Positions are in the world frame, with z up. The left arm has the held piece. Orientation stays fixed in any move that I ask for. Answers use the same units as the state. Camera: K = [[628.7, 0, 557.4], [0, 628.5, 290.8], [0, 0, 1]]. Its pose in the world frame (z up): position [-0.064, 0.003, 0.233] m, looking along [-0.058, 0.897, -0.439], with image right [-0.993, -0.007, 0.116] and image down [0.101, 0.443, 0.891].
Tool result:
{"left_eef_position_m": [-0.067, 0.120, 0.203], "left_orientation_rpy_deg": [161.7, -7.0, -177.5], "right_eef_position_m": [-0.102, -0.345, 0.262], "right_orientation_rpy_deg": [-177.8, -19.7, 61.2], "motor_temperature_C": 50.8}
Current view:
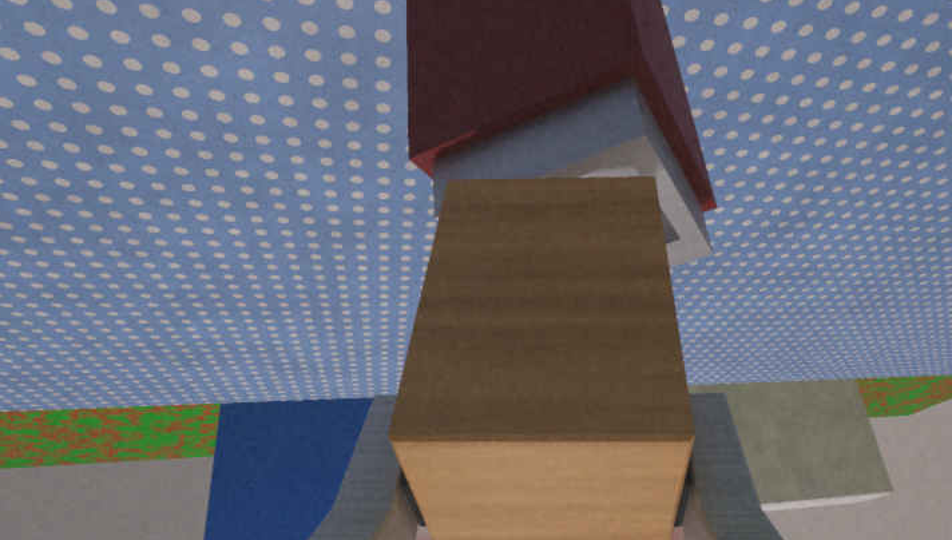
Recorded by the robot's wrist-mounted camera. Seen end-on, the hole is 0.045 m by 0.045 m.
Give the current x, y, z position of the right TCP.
[-0.102, -0.345, 0.262]
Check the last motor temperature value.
50.8 C
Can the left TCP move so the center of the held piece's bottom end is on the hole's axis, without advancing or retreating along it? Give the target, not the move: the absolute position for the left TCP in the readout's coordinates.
[-0.076, 0.139, 0.203]
